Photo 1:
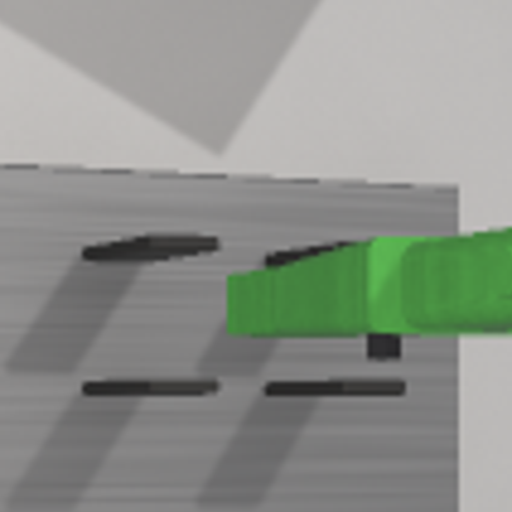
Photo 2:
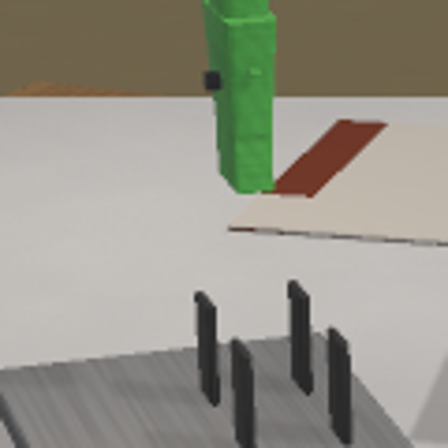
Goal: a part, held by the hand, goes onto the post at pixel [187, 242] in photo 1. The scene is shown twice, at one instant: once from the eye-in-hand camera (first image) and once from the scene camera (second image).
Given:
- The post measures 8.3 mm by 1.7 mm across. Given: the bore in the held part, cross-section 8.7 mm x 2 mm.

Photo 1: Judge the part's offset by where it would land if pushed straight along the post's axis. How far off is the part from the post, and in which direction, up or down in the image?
7.7 mm down

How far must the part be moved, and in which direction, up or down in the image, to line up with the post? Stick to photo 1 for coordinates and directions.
7.7 mm up
